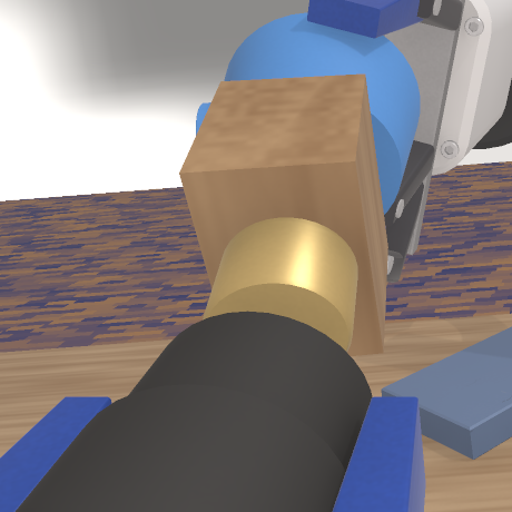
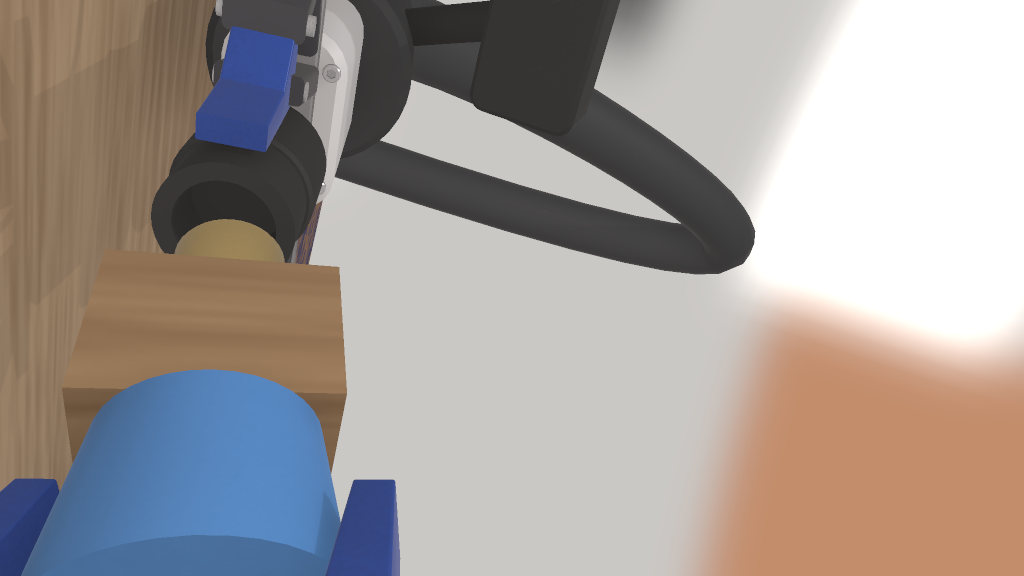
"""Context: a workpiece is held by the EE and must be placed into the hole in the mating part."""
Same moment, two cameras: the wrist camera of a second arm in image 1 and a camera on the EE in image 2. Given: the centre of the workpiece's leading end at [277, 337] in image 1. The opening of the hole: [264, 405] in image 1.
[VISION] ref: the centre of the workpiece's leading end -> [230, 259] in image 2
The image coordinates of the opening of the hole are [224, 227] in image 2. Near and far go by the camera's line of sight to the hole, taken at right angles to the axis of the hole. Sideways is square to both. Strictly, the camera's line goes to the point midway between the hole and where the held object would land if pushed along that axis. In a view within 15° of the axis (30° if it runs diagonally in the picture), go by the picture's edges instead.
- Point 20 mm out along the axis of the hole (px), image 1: [309, 321]
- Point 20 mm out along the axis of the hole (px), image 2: [197, 276]
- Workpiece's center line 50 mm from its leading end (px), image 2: [207, 475]
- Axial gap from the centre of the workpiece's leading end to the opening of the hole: 1.01 cm
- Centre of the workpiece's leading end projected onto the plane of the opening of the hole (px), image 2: [242, 235]
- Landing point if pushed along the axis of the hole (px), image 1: [251, 382]
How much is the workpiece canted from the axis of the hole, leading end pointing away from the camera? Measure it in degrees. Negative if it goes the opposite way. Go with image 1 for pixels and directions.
3
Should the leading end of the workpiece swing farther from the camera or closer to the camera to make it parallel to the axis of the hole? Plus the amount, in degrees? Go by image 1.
Closer, 3°
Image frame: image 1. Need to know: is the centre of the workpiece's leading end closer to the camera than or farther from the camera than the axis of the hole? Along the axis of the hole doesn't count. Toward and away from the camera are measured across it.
Closer
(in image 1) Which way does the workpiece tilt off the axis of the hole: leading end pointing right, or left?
Right
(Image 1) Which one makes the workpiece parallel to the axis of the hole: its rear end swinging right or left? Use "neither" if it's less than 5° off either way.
Right
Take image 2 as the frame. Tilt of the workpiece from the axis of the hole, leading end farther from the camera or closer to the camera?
Closer
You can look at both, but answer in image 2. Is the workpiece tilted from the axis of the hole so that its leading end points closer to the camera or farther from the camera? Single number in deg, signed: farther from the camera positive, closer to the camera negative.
-6
